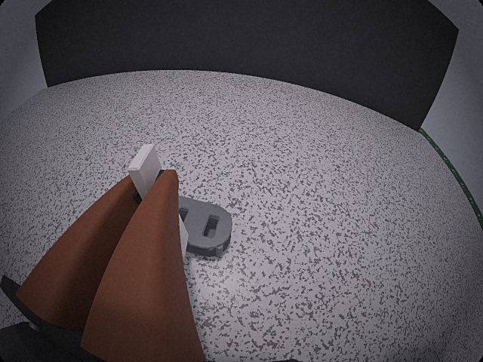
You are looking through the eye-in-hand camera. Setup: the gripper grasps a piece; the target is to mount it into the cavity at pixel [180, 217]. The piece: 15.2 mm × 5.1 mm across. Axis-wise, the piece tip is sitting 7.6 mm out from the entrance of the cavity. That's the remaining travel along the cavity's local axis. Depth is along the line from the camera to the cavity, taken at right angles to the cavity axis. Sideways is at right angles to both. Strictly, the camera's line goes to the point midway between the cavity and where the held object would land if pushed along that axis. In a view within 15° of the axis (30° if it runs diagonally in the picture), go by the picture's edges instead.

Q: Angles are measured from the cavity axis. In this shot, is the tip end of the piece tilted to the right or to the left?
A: It's tilted to the right.
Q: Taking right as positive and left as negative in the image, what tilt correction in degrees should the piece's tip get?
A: -3.7°
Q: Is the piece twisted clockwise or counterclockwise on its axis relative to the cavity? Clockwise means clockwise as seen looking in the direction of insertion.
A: Counterclockwise
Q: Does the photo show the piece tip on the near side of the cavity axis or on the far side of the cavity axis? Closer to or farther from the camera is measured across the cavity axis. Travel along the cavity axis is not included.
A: Near side
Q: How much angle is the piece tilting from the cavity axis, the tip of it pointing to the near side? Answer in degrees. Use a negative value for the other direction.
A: 5.7
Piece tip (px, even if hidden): (183, 245)
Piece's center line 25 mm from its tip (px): (171, 223)
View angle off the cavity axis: 33.1°
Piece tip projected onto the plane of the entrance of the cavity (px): (185, 249)
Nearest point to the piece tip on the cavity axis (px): (178, 211)
